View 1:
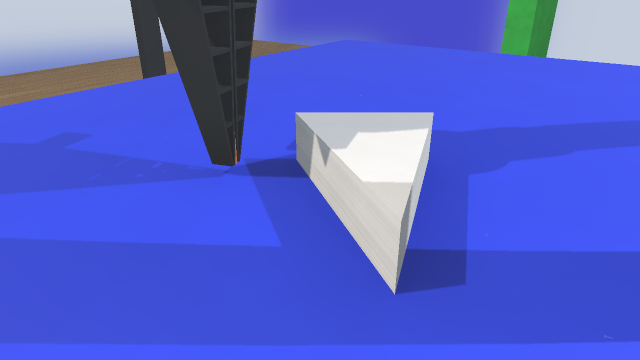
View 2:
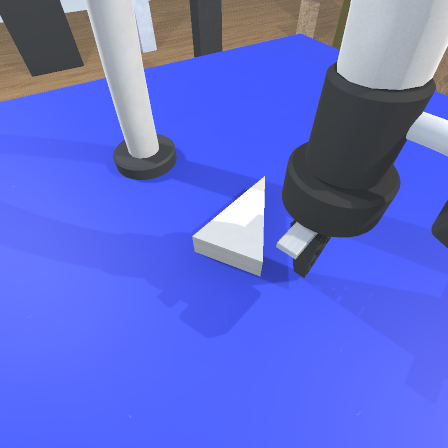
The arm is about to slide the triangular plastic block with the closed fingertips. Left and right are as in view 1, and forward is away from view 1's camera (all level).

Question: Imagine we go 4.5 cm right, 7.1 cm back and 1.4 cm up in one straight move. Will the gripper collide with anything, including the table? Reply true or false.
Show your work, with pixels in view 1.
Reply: Path of the gripper's tip: [226, 162] to [302, 200]
Height above the table: 0.6 cm to 2.0 cm
Nothing is in the way.
Answer: false
